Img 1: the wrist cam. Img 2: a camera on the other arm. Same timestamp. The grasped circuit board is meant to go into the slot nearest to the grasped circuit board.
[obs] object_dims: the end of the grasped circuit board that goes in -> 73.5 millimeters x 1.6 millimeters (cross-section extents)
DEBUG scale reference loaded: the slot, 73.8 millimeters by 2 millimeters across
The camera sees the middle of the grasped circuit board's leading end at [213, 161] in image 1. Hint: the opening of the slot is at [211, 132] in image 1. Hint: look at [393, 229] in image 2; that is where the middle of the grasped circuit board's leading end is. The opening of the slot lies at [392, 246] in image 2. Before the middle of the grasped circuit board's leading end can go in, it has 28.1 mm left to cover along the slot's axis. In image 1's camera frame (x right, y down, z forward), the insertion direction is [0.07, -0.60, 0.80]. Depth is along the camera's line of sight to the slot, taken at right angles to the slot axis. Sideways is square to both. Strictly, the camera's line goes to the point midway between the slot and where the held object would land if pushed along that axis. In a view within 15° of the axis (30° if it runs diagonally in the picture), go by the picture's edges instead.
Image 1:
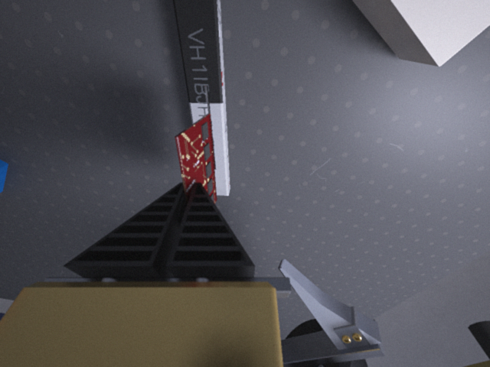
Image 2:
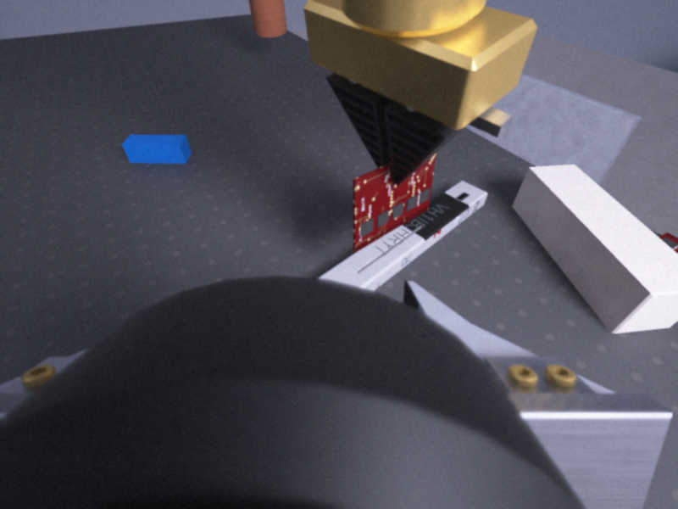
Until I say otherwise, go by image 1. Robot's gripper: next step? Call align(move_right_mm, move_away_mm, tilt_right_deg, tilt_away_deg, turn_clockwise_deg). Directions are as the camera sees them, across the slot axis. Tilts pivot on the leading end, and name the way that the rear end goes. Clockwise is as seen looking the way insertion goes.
align(-11.1, -7.6, 8, 0, 0)
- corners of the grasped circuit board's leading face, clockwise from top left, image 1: [208, 115], [210, 115], [217, 198], [215, 198]
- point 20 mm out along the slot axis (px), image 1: [205, 143]
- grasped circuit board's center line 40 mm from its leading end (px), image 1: [192, 190]
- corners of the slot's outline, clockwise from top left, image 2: [357, 270], [421, 225], [423, 226], [359, 272]
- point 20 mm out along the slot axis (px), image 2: [396, 226]
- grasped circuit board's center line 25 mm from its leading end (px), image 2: [396, 194]
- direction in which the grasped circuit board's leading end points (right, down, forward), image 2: [0.03, 0.81, 0.59]
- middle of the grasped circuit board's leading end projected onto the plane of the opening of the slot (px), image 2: [389, 259]
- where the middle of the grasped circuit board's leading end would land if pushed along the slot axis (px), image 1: [219, 145]
